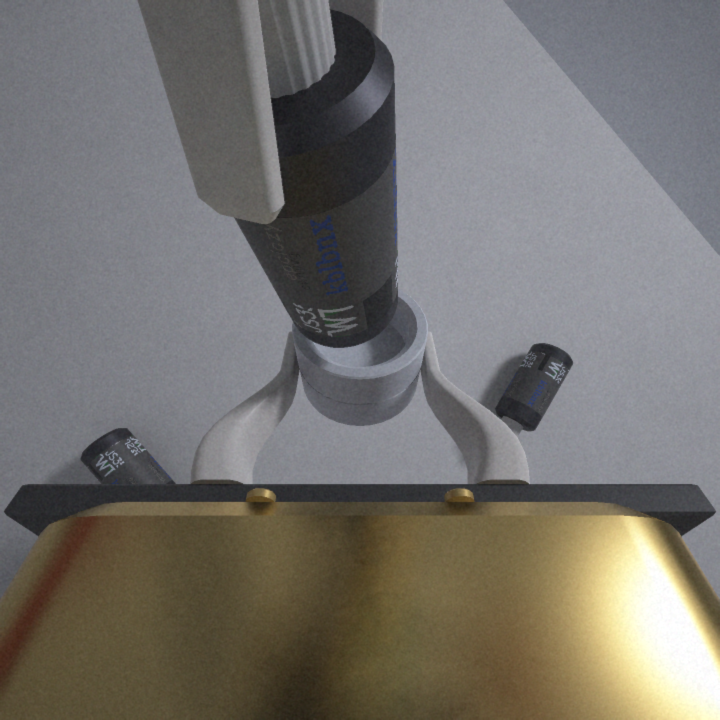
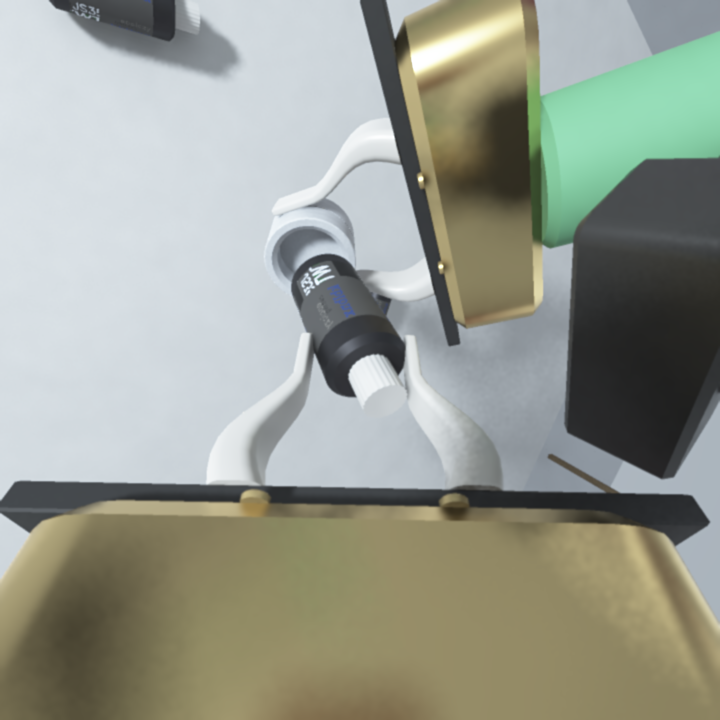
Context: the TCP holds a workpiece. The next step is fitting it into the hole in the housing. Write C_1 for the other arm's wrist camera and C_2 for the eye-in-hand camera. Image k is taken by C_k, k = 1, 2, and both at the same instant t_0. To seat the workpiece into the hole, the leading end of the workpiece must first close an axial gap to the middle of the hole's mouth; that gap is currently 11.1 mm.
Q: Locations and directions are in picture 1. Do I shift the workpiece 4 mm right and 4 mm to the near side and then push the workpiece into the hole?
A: Not yet. That move goes the wrong way. Swing the workpiece's tail end 6° right and 16° to the far side, pivoting on its leading end. Move the workpiece 4 mm right and 4 mm to the far side. Then guide it straight in.
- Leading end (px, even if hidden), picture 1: (344, 302)
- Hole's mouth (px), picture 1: (359, 323)
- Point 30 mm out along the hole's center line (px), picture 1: (359, 219)
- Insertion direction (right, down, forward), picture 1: [0.00, 0.62, 0.78]
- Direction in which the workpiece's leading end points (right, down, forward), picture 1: [0.10, 0.39, 0.92]
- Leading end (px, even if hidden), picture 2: (323, 282)
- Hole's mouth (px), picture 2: (310, 263)
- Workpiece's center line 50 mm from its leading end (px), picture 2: (369, 370)
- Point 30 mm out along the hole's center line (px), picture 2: (306, 306)
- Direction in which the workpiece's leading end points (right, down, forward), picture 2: [-0.33, -0.65, 0.68]
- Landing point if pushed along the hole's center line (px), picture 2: (323, 267)
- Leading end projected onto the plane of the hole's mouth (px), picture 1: (345, 334)

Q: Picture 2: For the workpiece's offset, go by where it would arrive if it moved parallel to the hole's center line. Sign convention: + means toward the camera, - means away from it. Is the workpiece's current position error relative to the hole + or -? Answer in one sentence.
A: The error is -.
